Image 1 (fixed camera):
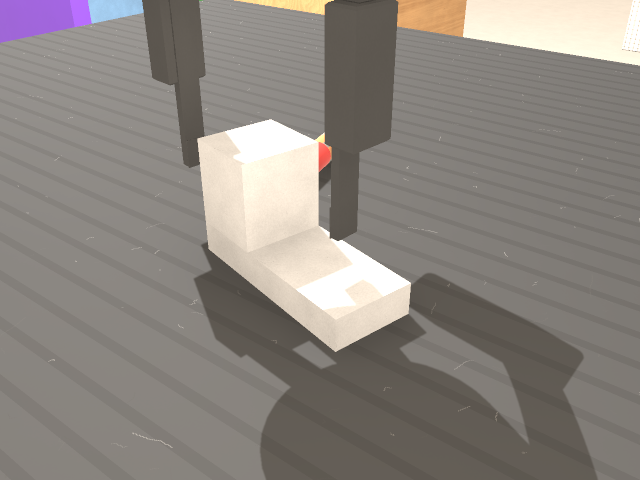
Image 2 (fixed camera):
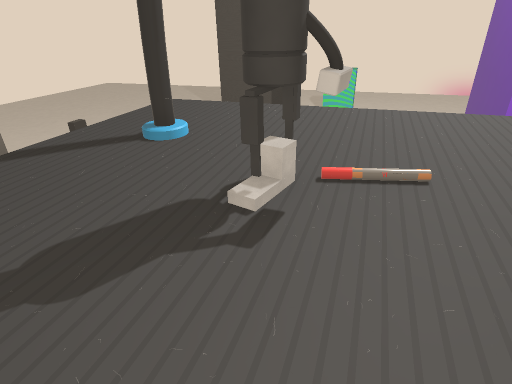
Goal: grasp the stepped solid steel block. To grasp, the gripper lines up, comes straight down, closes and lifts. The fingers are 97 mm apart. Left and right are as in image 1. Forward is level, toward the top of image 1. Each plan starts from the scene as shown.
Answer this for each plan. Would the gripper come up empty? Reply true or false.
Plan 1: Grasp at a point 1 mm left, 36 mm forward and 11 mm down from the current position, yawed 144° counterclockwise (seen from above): true
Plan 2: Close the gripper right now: false
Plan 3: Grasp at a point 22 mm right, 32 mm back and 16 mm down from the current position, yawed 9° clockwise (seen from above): true
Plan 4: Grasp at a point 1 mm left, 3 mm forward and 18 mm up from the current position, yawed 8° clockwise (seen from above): false
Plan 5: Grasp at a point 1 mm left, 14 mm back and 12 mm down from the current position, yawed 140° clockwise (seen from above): true
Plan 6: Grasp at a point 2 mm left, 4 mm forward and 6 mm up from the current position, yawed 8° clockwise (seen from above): false
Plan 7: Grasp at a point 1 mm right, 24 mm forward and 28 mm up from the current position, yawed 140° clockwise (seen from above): true
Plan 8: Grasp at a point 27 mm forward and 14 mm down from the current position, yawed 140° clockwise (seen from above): true
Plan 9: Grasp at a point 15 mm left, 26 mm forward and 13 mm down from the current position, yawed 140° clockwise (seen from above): true
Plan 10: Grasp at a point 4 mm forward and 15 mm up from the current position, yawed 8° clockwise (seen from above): false
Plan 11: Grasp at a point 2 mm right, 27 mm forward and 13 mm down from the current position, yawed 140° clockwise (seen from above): true
